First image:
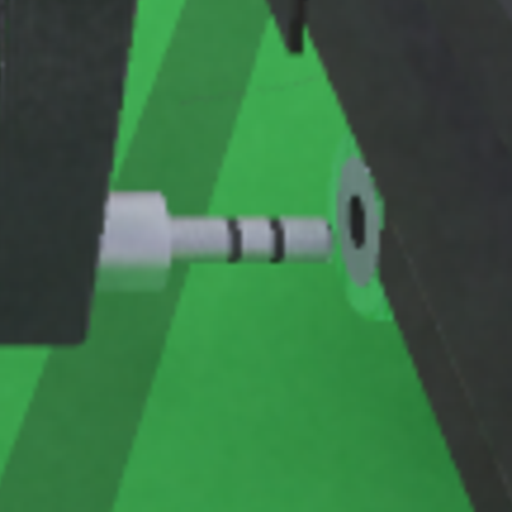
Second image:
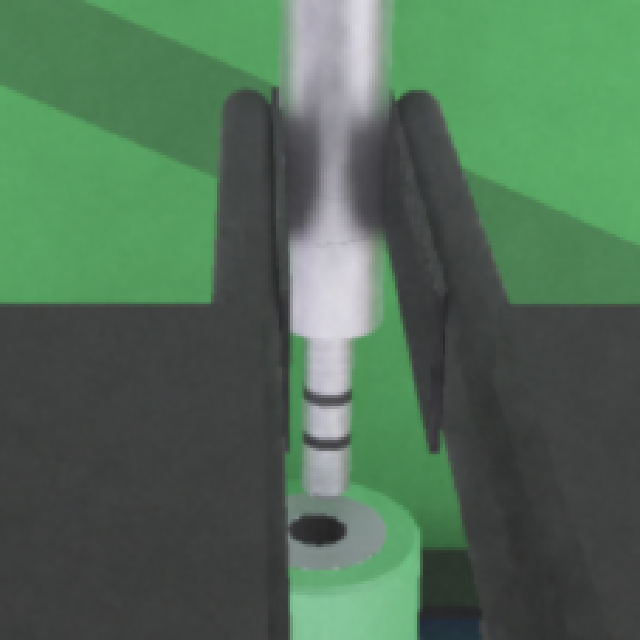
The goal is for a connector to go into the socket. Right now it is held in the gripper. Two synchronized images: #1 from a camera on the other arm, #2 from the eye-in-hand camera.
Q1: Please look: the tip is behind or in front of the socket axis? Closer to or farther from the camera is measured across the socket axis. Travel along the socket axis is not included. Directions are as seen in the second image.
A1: behind

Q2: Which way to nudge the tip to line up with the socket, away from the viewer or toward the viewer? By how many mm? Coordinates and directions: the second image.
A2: 3 mm toward

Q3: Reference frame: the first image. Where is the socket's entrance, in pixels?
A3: x=357, y=221

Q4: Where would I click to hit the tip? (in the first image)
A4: x=329, y=240

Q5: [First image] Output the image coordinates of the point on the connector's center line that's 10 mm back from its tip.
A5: x=207, y=239

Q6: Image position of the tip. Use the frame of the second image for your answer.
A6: x=325, y=490

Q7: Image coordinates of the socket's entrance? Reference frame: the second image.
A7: x=317, y=530

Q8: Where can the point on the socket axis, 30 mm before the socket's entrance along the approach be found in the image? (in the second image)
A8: x=325, y=136

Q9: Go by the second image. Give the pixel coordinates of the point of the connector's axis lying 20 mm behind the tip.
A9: x=331, y=237

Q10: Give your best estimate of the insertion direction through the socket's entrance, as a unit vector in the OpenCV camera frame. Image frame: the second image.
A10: [-0.01, 0.95, 0.30]

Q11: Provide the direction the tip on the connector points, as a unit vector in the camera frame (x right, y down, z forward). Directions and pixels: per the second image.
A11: [-0.01, 0.95, 0.30]

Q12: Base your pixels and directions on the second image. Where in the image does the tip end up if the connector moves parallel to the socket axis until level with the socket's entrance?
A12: x=325, y=510

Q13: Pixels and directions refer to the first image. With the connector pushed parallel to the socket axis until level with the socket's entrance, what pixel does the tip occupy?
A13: x=349, y=240

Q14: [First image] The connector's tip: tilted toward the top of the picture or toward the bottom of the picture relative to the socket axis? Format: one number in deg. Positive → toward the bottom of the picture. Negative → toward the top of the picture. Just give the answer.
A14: 0.0

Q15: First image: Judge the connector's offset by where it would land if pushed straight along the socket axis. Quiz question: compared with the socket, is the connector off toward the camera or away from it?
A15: Away from it
